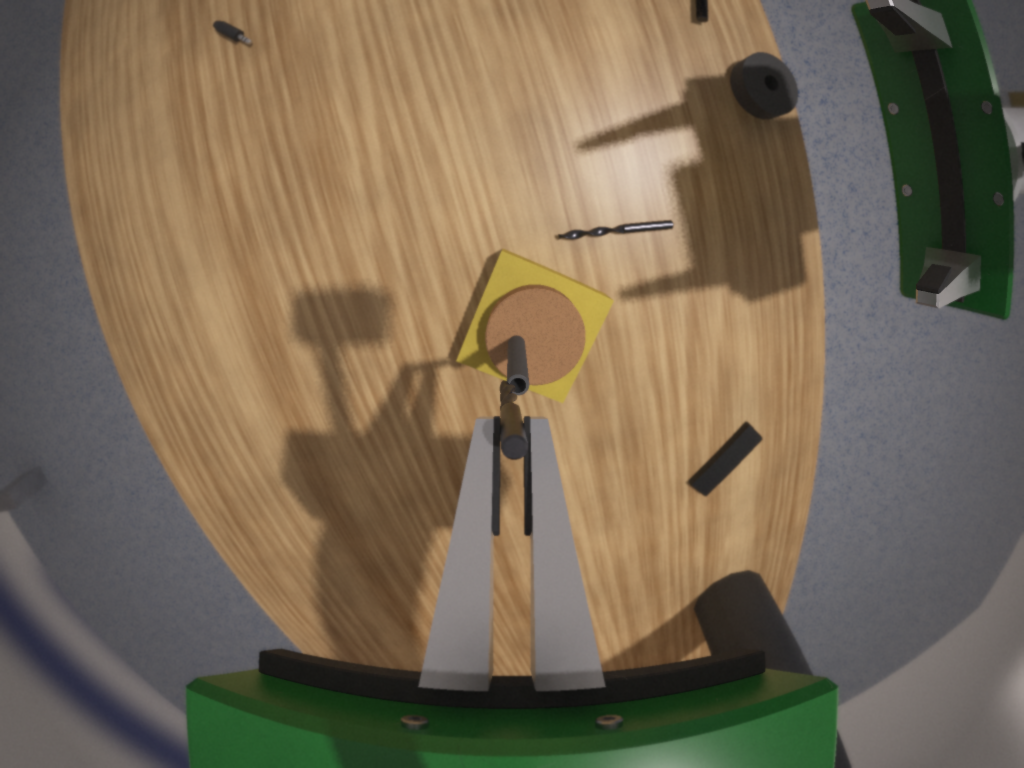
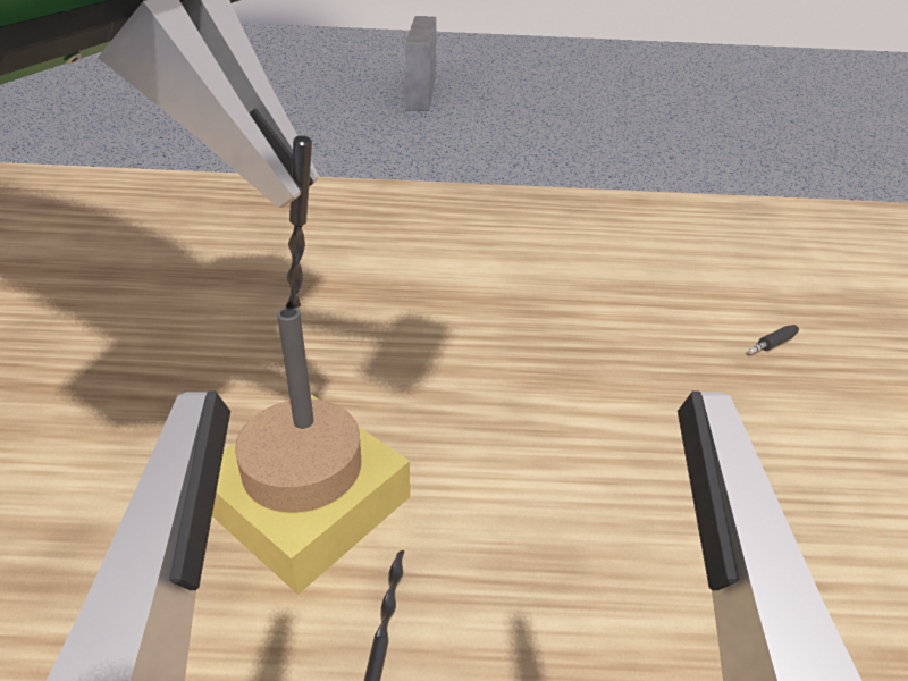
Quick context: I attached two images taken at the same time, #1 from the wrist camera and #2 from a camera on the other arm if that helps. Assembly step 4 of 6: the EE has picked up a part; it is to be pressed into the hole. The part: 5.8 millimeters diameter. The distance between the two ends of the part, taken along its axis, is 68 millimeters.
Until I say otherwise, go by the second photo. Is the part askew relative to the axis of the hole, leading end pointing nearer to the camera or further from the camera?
further

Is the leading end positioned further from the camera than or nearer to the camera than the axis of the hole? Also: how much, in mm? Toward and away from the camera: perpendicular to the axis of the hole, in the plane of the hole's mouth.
further, 3.5 mm

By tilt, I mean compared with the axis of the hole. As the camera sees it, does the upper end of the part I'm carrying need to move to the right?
No

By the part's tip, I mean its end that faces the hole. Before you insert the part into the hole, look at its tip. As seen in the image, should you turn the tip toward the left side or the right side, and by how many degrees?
The right side, 8 degrees
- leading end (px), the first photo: (507, 386)
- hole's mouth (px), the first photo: (518, 385)
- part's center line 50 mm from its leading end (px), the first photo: (511, 424)
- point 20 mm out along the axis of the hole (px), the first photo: (518, 408)
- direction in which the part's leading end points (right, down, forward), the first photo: [-0.03, -0.19, 0.98]
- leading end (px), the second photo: (292, 305)
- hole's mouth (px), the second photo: (288, 313)
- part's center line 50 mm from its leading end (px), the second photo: (299, 189)
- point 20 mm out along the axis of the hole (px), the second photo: (282, 266)
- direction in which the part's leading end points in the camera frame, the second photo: [-0.21, 0.73, 0.66]
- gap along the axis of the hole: 0.6 mm
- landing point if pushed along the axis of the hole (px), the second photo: (293, 307)
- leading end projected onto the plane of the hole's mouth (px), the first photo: (507, 386)

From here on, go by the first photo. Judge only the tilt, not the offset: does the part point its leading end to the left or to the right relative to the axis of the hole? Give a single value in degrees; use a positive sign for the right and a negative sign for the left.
-2

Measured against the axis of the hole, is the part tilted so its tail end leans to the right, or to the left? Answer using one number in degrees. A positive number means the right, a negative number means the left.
2
